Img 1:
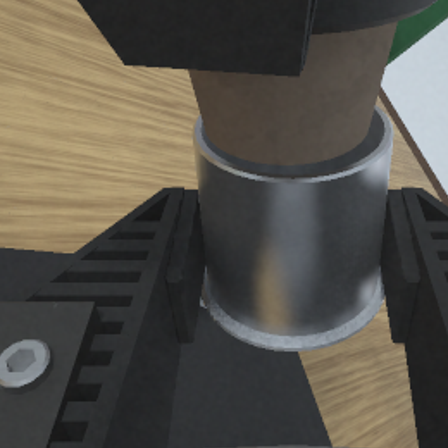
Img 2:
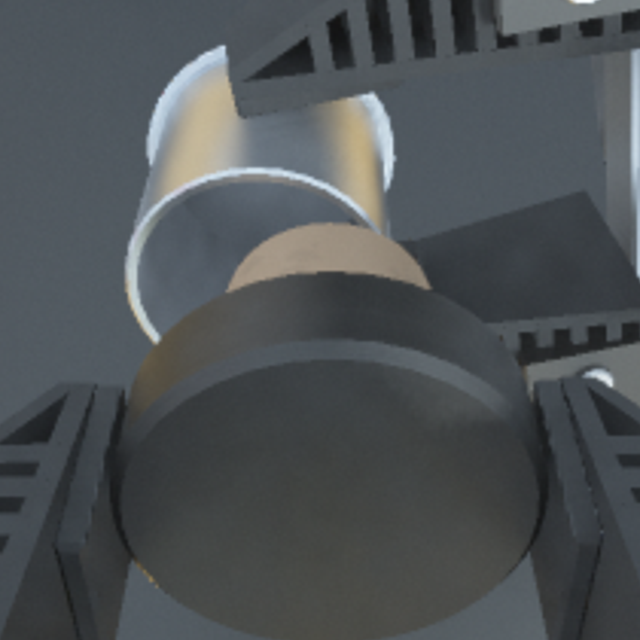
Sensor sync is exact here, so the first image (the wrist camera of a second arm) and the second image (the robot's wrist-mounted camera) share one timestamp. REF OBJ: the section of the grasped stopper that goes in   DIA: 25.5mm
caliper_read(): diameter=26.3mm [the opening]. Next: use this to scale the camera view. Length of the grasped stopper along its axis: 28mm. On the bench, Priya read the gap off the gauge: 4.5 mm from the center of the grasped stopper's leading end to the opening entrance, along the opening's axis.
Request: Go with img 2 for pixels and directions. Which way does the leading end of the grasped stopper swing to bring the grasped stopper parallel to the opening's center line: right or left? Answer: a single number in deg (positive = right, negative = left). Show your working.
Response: Leading end at (329, 309)
20 mm back along its center line: (330, 446)
If it were straight, that would be at (330, 446)
The difference has a component of 0.0 px right
At about 11.4 px/mm, that's 0.0 / 11.4 = 0.0 mm
Its rear end leans asin(0.0 / 20) = 0° that way
Final answer: 0

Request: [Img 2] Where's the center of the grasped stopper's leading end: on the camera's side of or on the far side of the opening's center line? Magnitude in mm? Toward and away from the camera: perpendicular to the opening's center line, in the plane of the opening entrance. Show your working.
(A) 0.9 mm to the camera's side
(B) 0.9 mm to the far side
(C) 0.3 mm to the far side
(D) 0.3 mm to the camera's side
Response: Img 2: leading end at (329, 309), opening at (260, 288)
Img 1: leading end at (286, 120), opening at (292, 123)
Let g be the gap along the axis, d the offset away from img 2's camera, and s the offset to the right in img 2
s ≈ 7.3 mm
In img 2 it looks 1.6 mm out along the axis: 0.59 g + 0.81 d - 0.05 s = 1.6
In img 1 it looks 0.4 mm out along the axis: 0.87 g + 0.11 d - 0.47 s = 0.4
Solving: g = 4.5 mm, d = -0.9 mm
Final answer: A

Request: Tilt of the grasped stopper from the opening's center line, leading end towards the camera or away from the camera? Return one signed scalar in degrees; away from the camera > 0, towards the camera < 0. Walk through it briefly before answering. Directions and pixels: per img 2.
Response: If it were straight, the grasped stopper would be seen about 37° from end-on
It's seen about 37° from end-on
Its rear end leans 37 - 37 = 0°
Final answer: 0
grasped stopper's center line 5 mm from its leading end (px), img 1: (286, 85)
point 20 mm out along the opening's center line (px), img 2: (250, 416)
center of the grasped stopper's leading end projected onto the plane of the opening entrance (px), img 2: (329, 284)
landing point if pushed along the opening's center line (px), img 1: (287, 150)

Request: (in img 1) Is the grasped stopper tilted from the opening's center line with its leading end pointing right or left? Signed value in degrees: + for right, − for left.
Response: 0
